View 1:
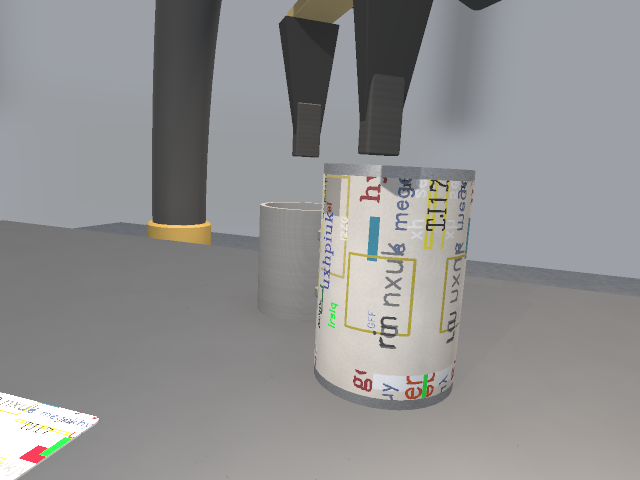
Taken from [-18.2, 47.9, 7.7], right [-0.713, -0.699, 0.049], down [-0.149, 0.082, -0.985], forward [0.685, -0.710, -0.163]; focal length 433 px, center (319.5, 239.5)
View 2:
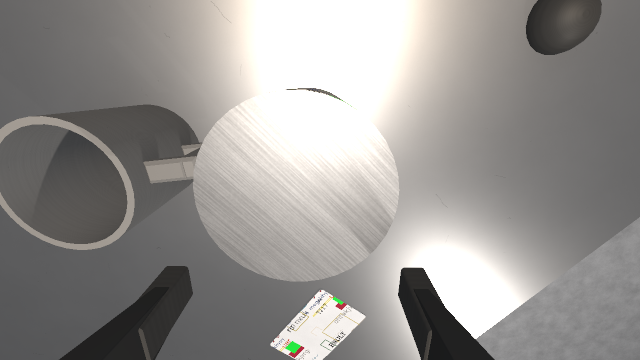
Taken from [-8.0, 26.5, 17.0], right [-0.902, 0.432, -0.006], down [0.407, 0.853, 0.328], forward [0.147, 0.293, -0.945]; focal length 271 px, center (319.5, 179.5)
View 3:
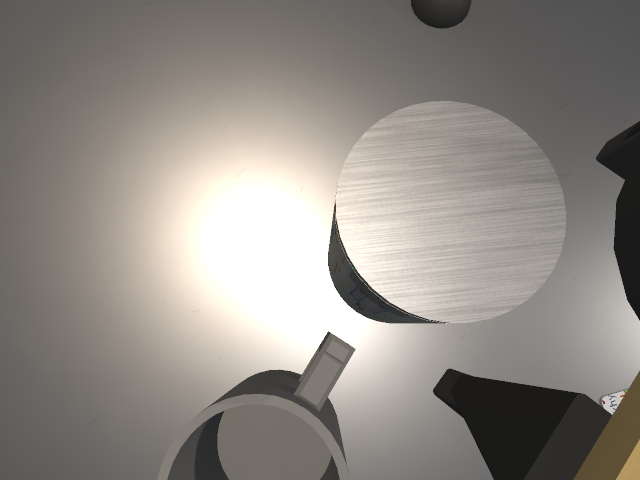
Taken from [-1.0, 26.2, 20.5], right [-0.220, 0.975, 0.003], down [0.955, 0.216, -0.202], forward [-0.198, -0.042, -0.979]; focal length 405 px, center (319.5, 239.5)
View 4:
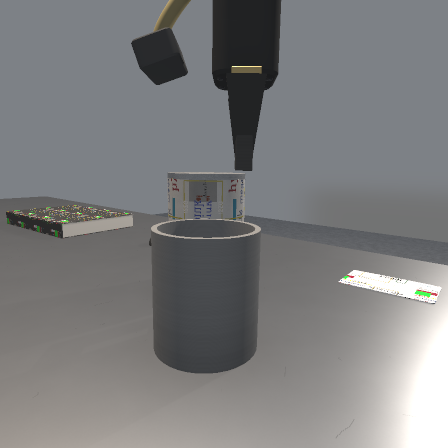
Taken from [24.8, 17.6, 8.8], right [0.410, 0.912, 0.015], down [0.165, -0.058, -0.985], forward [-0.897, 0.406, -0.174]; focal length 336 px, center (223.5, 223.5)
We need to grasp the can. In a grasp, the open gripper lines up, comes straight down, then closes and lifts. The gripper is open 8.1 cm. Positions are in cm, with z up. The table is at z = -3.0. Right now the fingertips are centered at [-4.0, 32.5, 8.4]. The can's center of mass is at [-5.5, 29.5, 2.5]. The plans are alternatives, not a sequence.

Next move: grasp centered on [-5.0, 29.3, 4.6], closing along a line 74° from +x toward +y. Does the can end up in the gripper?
Yes.

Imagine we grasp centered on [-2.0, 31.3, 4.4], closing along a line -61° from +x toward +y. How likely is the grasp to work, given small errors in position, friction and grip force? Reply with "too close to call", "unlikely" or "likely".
unlikely

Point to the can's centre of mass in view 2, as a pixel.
[305, 158]

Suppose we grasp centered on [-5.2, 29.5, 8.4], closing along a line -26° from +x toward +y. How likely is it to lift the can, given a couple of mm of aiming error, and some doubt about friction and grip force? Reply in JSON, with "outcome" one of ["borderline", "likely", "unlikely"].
{"outcome": "unlikely"}

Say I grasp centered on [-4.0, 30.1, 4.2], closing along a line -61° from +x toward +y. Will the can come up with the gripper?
Yes

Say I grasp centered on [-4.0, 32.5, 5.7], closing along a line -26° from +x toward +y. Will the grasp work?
No.

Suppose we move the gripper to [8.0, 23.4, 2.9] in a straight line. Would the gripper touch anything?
Yes

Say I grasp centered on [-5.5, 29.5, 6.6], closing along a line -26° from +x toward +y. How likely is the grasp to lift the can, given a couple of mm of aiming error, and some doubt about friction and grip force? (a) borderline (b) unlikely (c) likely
c

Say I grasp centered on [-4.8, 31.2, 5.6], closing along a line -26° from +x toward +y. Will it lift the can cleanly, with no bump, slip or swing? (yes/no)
yes

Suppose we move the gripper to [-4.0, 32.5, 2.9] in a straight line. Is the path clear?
Yes
